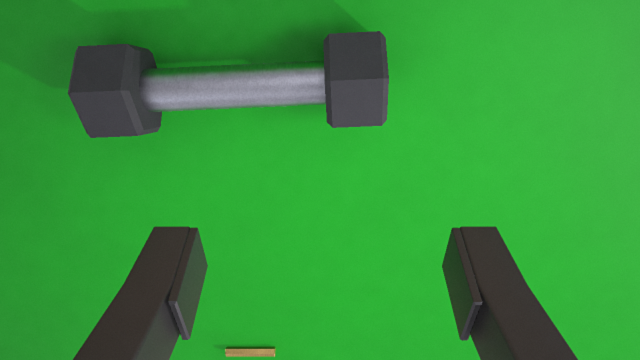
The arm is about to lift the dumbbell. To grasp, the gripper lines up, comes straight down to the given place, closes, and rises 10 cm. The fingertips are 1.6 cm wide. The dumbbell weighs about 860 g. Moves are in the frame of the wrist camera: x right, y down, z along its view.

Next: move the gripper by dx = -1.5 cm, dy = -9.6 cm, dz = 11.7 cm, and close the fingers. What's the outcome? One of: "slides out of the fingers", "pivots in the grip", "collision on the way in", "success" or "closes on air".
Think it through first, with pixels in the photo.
Open fingertips: [231, 34] and [356, 34]
Their height above the table: 1.6 cm
Way in: a finger hits the dumbbell at [382, 74].
Answer: collision on the way in
